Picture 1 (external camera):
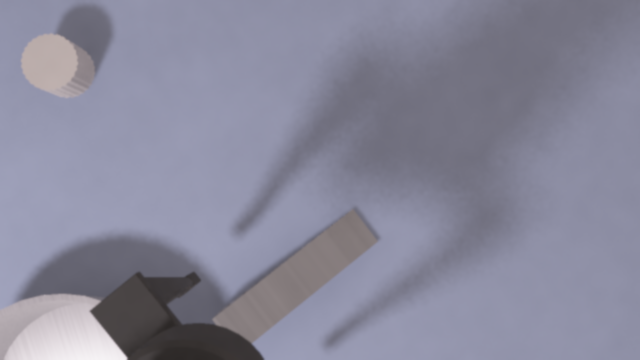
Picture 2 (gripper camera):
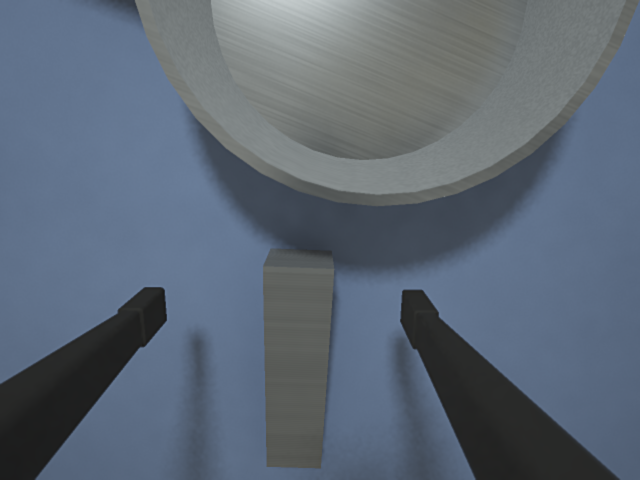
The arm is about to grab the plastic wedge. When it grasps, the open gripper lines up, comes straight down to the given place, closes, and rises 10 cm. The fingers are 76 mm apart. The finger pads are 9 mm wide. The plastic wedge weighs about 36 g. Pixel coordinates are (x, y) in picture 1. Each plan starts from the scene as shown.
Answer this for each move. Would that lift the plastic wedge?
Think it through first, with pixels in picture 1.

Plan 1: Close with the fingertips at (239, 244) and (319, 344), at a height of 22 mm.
Way in: clear.
Between the pads: nothing. They close 4 mm short of it.
Answer: No.

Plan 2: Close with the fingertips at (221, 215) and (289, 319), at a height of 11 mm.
Way in: clear.
The fingers overlap it by 9 mm from their tips.
Width at the pads: 25 mm
Once gripped, the pads press on it head-on.
Weight: about 36 g
Center of mass: (279, 292), 4 mm horizontally from the middle of where it's gripped
The pads can hold that.
Answer: Yes.
